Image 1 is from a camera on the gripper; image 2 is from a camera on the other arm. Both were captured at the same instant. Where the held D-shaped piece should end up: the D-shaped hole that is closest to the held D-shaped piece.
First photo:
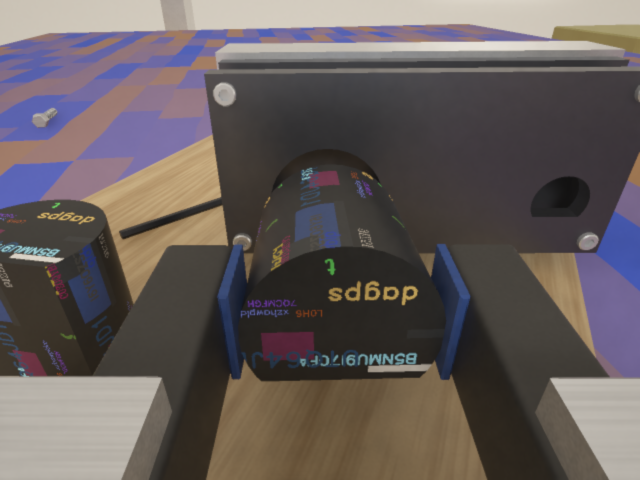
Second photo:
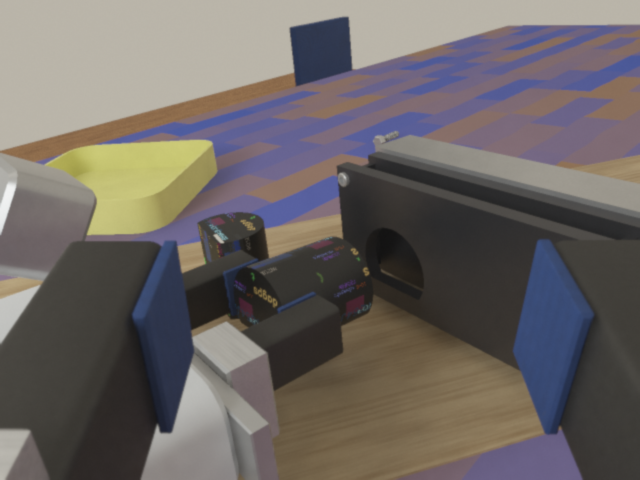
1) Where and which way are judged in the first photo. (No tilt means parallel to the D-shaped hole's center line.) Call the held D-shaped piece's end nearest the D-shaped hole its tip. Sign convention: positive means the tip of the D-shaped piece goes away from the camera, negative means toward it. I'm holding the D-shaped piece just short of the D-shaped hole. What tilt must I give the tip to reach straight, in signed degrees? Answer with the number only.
-4

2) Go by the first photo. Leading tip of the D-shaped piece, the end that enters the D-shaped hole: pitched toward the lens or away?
Away

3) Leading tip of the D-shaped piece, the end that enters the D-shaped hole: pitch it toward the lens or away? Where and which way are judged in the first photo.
Toward the lens

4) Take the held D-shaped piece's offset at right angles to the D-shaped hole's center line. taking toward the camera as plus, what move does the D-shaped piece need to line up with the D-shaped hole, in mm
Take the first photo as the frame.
-6 mm

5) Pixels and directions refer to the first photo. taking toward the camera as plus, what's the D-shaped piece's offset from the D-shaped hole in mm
+6 mm

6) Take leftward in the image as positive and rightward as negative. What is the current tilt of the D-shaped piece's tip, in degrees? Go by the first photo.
2°

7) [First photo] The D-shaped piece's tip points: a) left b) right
a

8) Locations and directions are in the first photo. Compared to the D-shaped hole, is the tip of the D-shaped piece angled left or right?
Left.
